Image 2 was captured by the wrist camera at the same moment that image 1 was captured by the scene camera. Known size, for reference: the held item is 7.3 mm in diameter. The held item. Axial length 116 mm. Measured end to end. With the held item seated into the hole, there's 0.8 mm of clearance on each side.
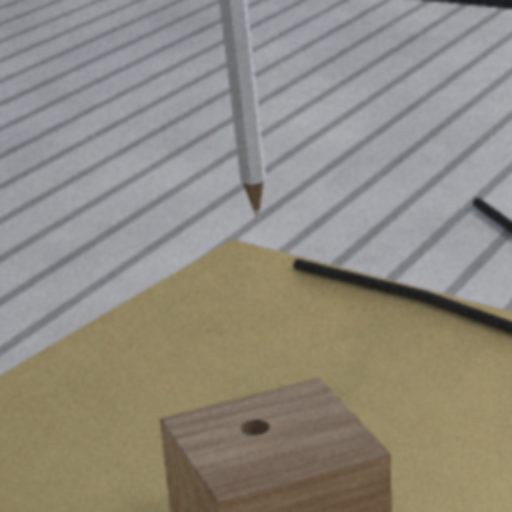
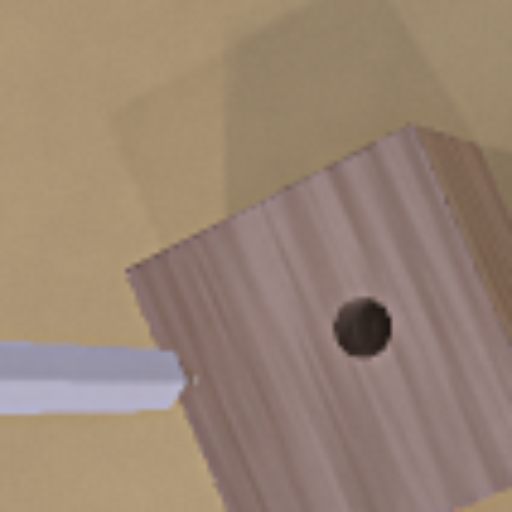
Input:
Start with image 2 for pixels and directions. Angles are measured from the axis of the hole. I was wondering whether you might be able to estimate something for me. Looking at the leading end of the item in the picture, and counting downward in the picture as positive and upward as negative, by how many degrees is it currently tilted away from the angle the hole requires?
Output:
+3°

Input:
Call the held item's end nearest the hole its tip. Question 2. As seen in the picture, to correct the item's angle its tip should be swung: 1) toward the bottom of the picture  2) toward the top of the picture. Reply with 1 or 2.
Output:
2

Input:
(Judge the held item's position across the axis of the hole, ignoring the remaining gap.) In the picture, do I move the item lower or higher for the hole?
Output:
Move it higher in the picture.

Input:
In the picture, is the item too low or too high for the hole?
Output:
It's too low in the picture.
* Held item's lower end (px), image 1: [257, 218]
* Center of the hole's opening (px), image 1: [255, 427]
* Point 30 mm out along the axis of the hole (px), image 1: [248, 339]
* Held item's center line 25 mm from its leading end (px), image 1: [247, 132]
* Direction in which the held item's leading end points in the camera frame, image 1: [0.08, 0.86, 0.51]
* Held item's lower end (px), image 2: [195, 379]
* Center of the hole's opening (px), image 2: [362, 328]
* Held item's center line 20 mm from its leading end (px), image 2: [125, 378]
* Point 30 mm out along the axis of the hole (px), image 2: [300, 331]
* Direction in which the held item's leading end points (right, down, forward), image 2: [0.35, 0.00, 0.94]
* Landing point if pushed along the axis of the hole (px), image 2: [360, 360]
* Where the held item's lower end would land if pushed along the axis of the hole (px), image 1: [270, 427]

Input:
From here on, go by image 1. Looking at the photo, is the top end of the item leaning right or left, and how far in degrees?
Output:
Left, 3°
